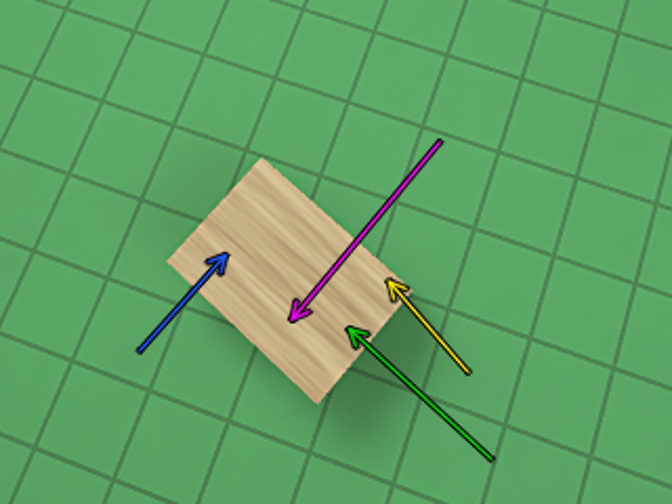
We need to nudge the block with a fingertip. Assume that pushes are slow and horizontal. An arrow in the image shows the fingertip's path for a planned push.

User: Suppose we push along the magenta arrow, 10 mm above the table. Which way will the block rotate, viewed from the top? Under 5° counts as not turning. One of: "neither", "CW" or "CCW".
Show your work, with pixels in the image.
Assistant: The push goes from (439, 141) to (292, 319).
In the image, it goes mostly down.
The center of mass is at (296, 276).
The push's line passes right of the center of mass.
Pushing down, right of the center of mass, turns it clockwise.
Answer: CW
